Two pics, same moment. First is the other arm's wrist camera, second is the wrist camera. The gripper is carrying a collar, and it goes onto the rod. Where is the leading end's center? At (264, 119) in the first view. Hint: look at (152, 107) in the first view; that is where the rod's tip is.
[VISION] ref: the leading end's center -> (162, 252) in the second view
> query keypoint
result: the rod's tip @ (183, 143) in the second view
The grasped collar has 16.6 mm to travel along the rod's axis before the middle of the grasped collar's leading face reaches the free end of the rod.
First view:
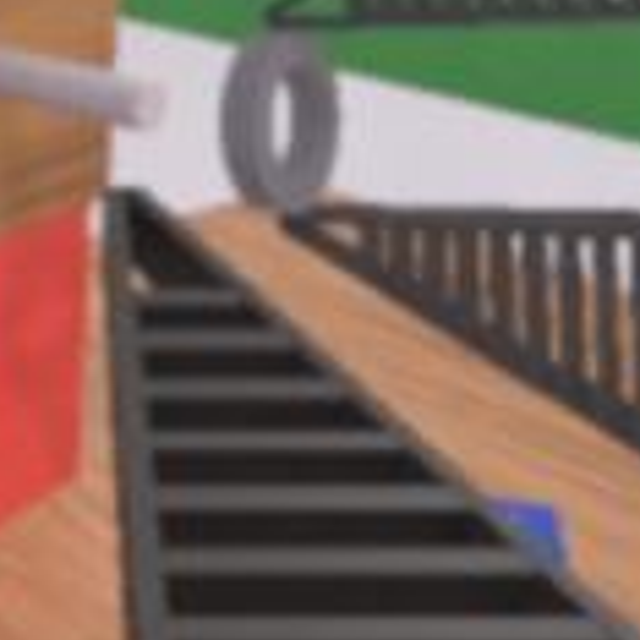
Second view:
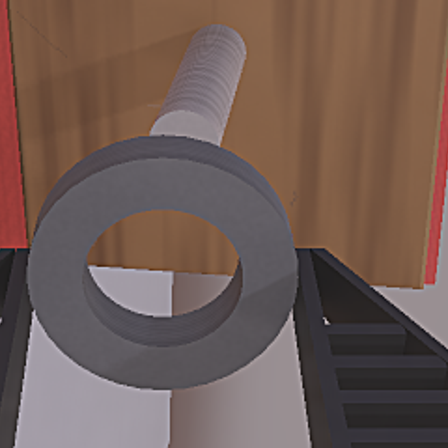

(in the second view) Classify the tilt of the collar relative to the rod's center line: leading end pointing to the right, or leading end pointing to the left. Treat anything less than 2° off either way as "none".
left
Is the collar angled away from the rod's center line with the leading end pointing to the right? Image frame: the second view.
no
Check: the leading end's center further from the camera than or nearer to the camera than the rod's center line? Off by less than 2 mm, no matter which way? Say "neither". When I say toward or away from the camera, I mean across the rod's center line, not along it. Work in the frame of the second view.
further
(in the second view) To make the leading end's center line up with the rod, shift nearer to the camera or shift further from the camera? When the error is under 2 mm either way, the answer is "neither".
nearer
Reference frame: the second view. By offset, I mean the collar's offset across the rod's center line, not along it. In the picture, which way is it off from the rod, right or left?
right
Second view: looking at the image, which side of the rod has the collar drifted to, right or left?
right
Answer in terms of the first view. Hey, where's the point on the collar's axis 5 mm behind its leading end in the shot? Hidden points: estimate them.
(294, 120)
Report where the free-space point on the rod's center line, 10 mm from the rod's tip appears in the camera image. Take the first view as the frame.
(208, 119)
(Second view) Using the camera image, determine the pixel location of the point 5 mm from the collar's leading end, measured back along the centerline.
(162, 277)
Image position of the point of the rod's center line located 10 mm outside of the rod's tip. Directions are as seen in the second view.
(170, 180)
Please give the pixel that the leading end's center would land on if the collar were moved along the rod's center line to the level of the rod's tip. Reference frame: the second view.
(185, 182)
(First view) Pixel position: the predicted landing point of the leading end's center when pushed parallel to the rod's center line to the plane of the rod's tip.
(171, 99)
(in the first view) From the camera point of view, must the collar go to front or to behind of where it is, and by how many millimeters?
To front, 5 mm
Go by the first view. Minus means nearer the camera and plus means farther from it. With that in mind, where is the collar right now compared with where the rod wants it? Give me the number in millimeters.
+5 mm
